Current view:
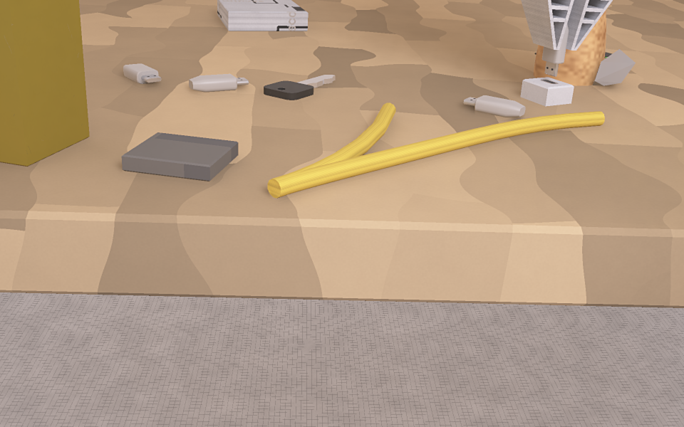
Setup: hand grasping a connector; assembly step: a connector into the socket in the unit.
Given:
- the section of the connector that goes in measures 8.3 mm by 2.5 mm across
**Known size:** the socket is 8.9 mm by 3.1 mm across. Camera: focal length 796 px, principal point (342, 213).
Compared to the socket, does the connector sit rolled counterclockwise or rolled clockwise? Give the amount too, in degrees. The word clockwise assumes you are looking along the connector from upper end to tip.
Hard to tell from this view: somewhere between 18 degrees clockwise and 11 degrees counterclockwise. A closer look or another angle would help.

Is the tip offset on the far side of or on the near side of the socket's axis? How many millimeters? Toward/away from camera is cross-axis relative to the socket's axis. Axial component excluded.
Can't tell exactly from this view: probably between 9.0 mm to the near side and 2.0 mm to the far side. A closer look or another angle would help.

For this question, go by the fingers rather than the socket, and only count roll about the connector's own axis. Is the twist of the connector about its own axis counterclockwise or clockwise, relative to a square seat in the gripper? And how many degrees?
Unclear from this view: somewhere between 0 degrees and 29 degrees counterclockwise. I'd look again from closer, or from another side.

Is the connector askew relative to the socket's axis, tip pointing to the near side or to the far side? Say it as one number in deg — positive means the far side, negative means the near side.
0

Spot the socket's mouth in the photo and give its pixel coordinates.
(549, 81)

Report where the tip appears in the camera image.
(550, 74)

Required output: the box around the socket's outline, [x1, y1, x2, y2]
[542, 79, 556, 83]

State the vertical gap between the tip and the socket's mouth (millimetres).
3.8

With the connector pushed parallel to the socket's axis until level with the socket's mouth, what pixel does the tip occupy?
(549, 81)

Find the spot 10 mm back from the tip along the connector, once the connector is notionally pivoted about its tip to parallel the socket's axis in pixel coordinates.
(553, 55)
